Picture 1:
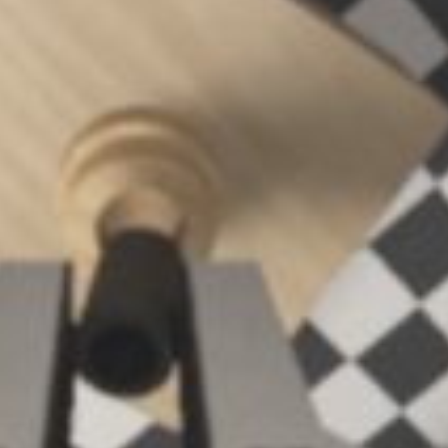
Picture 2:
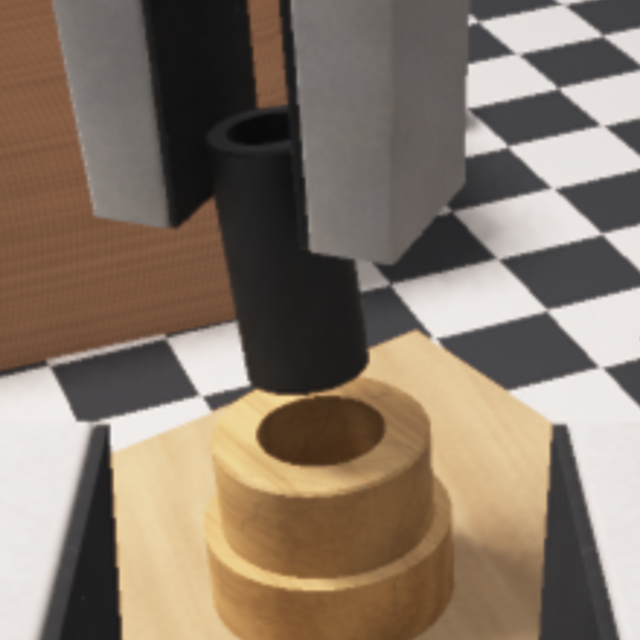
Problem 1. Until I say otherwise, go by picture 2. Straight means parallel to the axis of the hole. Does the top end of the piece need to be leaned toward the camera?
Yes

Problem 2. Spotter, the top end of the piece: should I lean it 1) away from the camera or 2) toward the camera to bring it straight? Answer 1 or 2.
2

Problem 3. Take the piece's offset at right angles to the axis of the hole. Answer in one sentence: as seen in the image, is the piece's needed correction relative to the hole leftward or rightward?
Its needed correction is rightward.

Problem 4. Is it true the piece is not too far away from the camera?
Yes

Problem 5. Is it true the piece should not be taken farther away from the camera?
No

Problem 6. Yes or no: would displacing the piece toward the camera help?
No

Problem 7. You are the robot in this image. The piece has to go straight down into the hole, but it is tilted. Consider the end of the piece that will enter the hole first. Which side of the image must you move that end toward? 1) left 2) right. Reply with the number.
1

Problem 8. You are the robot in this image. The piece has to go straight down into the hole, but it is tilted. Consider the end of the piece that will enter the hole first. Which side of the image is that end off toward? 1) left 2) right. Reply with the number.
2

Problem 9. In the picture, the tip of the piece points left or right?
right
